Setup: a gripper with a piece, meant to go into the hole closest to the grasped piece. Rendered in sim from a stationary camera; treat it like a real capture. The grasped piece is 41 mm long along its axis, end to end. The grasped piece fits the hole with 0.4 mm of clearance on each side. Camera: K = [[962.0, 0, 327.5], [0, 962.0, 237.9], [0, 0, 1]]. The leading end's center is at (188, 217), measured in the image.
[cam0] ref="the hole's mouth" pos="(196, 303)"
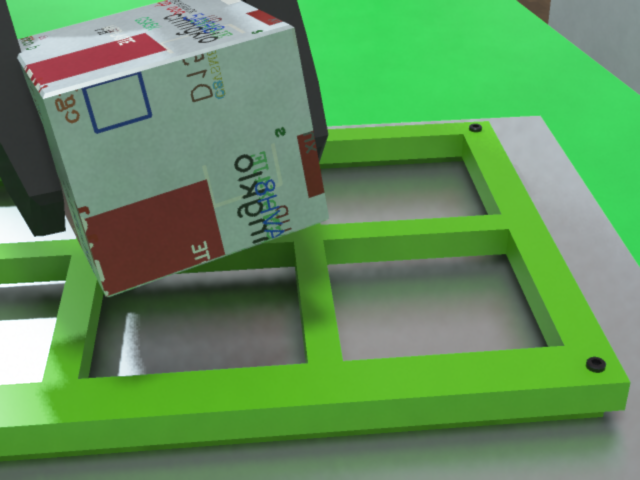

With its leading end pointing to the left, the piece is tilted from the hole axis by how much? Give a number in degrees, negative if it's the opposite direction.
-8
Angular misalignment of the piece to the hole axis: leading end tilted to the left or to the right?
Right
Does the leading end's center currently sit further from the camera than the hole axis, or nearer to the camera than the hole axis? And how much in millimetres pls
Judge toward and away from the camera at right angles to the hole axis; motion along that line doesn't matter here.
0 mm
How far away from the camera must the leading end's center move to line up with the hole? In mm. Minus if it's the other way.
0
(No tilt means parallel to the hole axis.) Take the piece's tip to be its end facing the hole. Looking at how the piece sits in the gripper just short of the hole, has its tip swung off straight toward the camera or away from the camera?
Its tip has swung 6° toward the camera.
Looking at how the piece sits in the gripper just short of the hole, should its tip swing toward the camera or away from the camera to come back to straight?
Its tip should swing 6° away from the camera.
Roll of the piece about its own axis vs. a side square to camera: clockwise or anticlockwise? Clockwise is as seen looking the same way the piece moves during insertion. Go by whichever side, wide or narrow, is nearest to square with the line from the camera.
Anticlockwise
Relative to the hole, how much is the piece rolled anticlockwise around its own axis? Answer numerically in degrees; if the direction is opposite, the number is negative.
19
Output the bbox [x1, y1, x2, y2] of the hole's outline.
[77, 241, 308, 379]
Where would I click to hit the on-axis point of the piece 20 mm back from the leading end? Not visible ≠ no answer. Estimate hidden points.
(166, 131)
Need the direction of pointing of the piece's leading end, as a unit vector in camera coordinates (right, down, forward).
[0.16, 0.87, 0.46]
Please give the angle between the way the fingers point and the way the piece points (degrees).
53
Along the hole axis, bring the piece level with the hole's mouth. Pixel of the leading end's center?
(197, 303)
